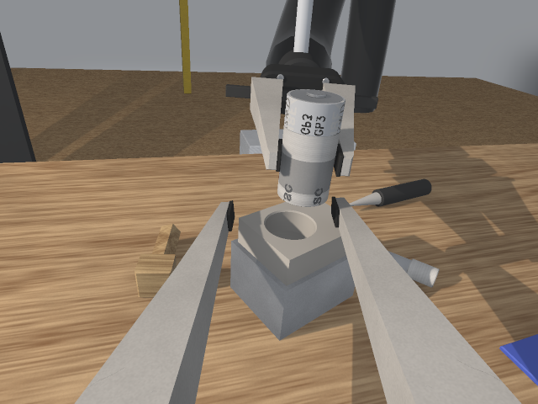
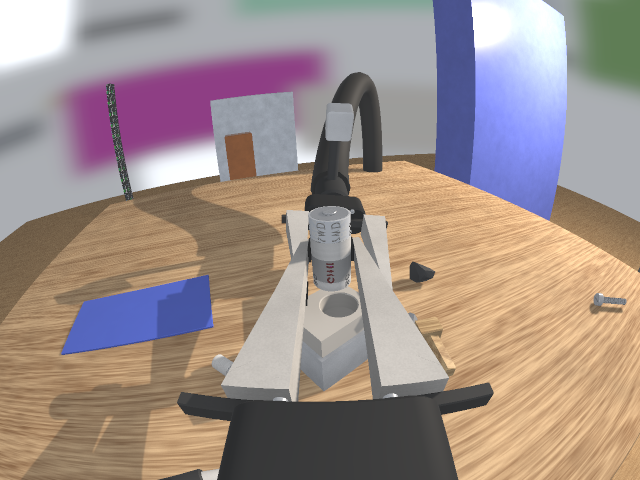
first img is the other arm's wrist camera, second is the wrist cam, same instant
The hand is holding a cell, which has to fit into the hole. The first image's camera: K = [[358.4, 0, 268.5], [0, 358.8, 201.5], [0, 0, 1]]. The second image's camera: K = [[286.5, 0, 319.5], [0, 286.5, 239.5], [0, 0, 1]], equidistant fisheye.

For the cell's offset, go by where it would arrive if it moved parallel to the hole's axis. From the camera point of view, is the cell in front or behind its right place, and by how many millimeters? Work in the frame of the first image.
In front, 2 mm

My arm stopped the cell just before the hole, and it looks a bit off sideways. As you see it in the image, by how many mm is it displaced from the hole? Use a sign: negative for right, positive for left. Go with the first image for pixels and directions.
-4 mm
